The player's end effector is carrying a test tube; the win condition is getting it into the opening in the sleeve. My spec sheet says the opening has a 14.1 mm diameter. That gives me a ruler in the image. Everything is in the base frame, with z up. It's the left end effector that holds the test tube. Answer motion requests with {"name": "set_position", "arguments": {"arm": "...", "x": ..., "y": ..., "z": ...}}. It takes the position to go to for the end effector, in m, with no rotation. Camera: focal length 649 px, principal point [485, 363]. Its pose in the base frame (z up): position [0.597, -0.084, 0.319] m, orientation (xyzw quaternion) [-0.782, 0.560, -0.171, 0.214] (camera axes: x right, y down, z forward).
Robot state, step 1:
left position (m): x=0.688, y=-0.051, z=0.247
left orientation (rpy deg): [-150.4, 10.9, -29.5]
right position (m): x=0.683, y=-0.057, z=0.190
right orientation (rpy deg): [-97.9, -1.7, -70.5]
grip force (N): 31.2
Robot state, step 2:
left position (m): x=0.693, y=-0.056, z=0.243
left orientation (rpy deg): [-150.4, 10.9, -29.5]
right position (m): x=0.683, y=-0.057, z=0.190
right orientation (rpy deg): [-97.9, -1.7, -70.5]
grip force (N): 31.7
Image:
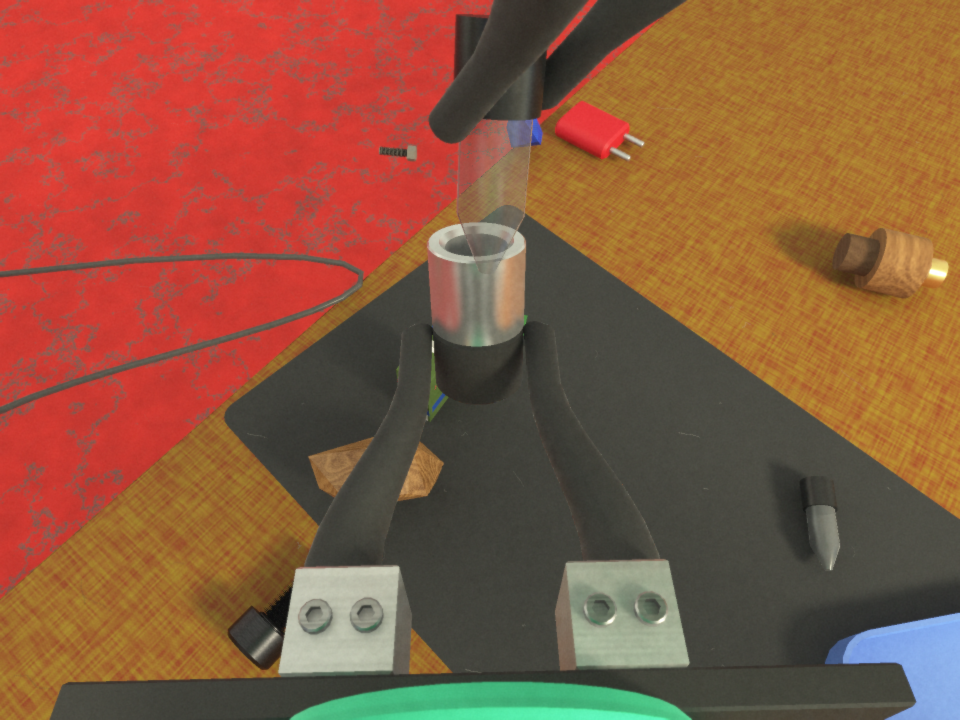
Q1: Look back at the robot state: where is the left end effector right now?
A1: x=0.693, y=-0.056, z=0.243
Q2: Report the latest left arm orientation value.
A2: [-150.4, 10.9, -29.5]
